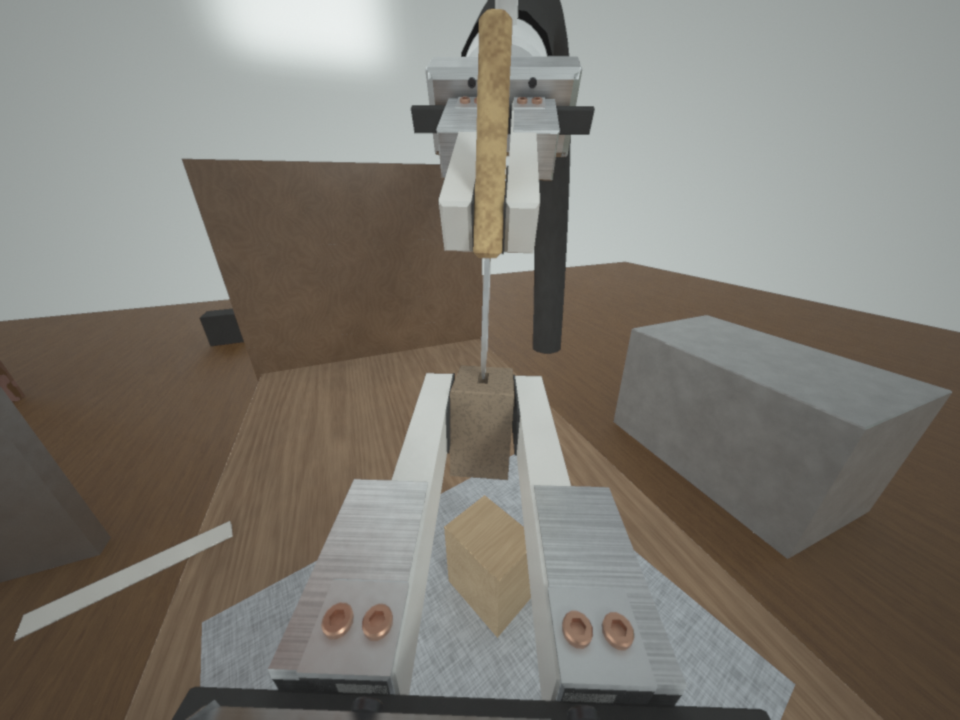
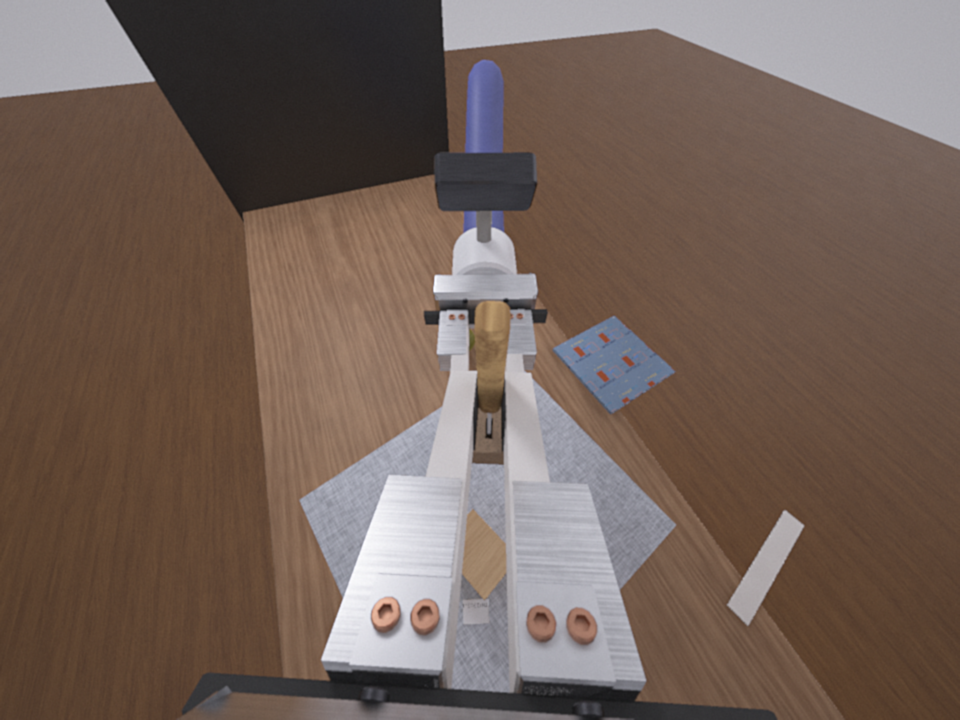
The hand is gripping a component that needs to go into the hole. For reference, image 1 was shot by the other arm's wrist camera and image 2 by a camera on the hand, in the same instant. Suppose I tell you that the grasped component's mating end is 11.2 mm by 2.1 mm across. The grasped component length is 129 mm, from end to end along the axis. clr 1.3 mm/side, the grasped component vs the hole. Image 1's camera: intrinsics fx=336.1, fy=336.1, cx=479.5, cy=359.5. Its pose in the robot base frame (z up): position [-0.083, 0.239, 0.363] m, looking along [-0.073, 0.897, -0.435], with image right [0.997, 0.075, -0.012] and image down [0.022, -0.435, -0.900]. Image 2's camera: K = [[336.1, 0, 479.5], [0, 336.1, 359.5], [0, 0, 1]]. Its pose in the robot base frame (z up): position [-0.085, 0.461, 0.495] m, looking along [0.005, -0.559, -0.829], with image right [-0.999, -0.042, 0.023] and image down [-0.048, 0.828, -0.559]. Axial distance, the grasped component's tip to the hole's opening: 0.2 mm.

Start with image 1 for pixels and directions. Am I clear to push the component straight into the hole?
Yes. It's lined up and straight, so guide it straight in.
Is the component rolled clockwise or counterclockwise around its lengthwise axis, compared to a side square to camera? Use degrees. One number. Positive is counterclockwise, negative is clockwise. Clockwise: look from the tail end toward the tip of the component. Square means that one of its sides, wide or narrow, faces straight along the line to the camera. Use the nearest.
-3
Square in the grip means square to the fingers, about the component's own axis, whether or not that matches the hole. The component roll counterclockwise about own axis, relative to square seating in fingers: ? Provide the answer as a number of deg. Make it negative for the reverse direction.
0
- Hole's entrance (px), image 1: (483, 377)
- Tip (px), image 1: (483, 377)
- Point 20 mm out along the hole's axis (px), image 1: (484, 335)
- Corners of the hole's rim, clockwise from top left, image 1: (479, 372), (489, 372), (487, 383), (477, 383)
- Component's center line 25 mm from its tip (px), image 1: (485, 324)
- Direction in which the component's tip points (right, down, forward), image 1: [-0.03, 0.95, 0.32]
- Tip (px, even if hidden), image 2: (489, 428)
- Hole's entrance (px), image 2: (489, 428)
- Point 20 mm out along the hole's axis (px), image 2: (489, 419)
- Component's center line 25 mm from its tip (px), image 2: (489, 416)
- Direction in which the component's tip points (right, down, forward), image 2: [0.02, 0.45, 0.89]
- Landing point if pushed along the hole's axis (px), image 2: (489, 428)
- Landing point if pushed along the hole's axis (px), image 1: (483, 377)
